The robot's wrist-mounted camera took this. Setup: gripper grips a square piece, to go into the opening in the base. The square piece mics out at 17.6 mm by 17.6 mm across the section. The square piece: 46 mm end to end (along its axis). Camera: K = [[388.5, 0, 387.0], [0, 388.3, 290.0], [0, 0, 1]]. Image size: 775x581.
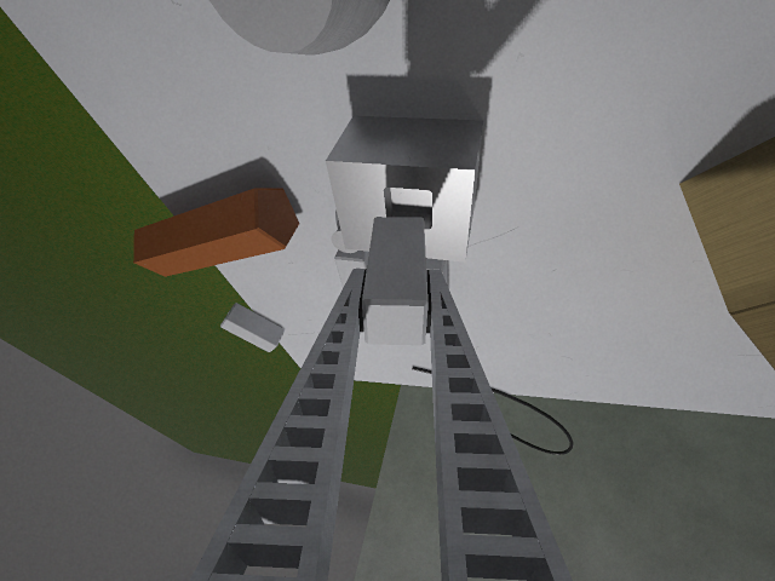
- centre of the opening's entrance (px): (408, 209)
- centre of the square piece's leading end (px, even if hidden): (398, 236)
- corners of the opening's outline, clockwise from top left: (383, 186), (432, 190), (432, 229), (387, 225)
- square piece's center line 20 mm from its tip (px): (397, 270)
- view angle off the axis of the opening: 39.9 deg
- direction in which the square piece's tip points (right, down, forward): [0.05, -0.65, 0.76]
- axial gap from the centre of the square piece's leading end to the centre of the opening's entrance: 17 mm
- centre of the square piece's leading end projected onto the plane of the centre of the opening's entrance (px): (408, 208)
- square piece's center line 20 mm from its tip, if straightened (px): (385, 276)
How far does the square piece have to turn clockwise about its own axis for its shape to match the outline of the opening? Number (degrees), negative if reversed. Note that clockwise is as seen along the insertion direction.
-2.4
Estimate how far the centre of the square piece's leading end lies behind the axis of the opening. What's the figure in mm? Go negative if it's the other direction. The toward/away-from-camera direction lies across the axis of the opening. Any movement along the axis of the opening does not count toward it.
0
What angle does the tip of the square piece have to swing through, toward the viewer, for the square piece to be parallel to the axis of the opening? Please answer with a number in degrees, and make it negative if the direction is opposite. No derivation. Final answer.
+12.6
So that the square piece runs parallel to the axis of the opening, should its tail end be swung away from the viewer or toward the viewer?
away
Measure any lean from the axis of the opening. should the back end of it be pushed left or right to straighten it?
left
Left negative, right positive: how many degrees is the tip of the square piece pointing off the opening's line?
-8.4°
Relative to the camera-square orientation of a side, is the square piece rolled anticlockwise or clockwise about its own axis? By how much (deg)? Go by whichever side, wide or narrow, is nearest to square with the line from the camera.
1.9 deg anticlockwise
